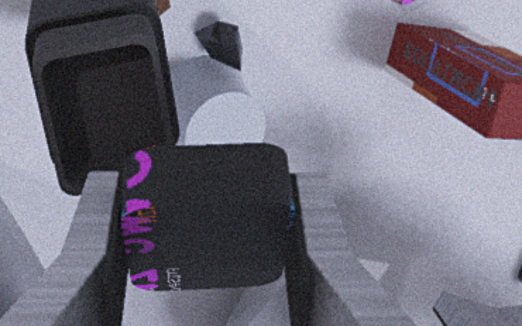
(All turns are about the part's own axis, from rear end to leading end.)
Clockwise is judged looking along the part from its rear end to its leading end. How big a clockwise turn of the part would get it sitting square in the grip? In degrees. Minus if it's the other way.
-0.5
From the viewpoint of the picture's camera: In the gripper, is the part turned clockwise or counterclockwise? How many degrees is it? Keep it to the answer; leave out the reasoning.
clockwise, 0.5°
